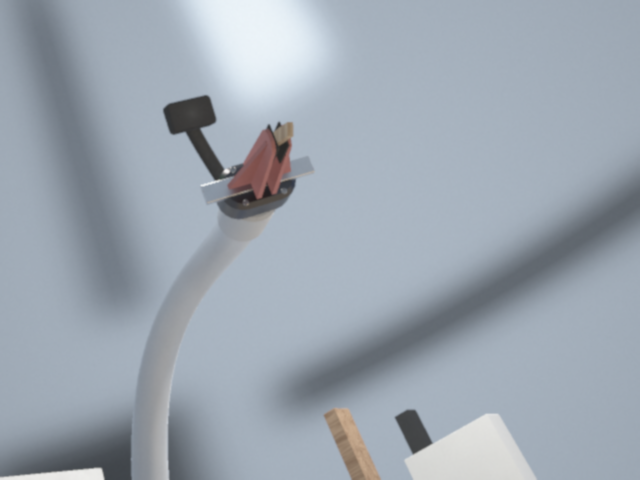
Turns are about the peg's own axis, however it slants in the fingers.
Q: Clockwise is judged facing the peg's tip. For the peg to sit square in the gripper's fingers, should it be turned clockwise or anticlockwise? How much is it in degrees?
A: Anticlockwise, 18°
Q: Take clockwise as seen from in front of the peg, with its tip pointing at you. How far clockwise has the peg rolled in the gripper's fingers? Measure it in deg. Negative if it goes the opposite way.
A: 18
